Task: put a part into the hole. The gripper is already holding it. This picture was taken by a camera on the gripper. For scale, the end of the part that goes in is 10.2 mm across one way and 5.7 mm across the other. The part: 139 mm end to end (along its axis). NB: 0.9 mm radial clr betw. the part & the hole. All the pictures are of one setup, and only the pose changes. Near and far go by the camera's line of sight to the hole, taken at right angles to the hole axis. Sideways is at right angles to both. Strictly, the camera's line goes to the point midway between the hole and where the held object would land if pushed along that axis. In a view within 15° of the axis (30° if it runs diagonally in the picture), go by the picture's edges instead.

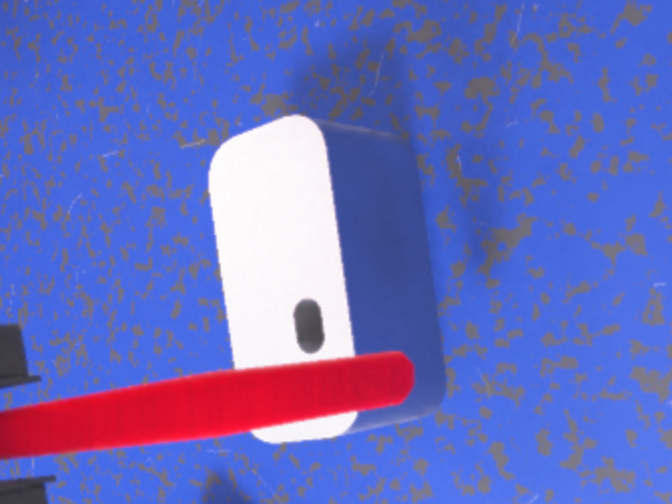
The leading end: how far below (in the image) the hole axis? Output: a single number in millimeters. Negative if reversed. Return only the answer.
12

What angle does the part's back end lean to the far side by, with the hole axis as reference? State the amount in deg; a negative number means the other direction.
1

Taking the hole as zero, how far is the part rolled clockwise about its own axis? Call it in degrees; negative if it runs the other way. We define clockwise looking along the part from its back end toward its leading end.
12

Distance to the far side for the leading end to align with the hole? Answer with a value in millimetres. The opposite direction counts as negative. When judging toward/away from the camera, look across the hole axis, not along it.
23

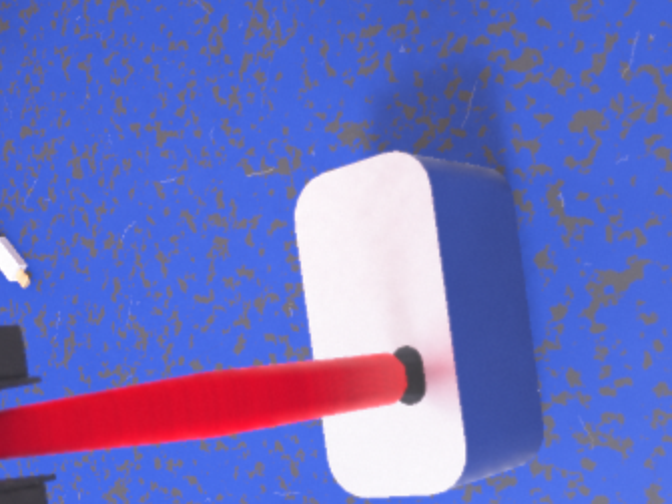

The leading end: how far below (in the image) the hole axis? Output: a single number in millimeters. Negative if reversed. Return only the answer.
0

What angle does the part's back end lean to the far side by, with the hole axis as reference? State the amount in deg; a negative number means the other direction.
0

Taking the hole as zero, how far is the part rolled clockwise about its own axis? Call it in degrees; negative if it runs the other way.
0

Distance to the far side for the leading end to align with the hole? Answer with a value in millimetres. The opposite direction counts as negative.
0

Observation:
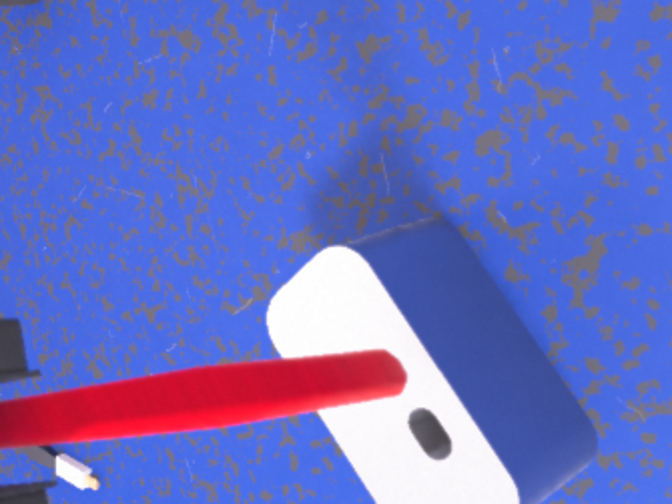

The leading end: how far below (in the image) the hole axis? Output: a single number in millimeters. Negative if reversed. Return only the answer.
-14

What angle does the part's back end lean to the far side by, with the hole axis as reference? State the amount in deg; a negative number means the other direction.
-8

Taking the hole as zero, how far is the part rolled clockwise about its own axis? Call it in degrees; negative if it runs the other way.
-1
